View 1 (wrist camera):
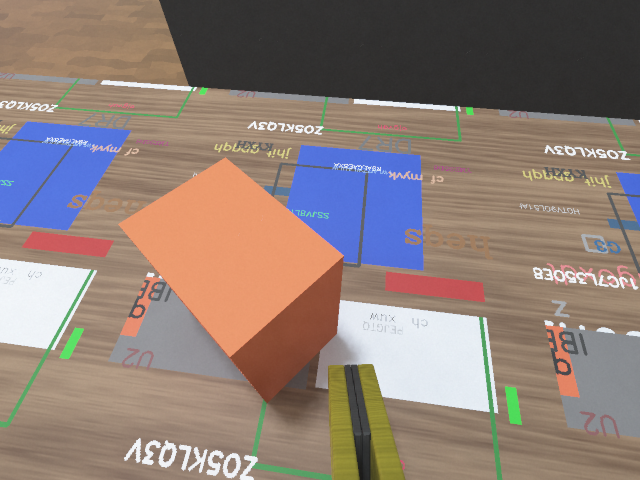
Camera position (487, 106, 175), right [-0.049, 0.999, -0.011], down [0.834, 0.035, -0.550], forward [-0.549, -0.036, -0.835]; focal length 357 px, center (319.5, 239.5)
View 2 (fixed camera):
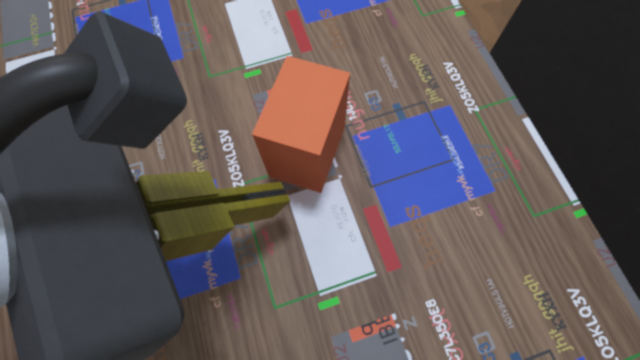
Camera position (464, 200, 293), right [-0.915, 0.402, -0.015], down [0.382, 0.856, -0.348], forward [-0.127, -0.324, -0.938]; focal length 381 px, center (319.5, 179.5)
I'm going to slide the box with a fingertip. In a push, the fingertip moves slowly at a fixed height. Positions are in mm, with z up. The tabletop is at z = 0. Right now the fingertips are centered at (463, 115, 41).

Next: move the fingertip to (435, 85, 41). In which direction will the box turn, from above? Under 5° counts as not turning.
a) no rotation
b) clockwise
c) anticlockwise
a

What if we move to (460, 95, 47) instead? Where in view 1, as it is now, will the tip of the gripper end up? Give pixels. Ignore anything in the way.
(293, 377)

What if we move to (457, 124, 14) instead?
(369, 390)

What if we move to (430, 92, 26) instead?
(296, 316)

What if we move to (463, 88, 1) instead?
(285, 407)

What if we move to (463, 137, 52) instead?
(422, 390)

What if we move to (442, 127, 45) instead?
(384, 332)
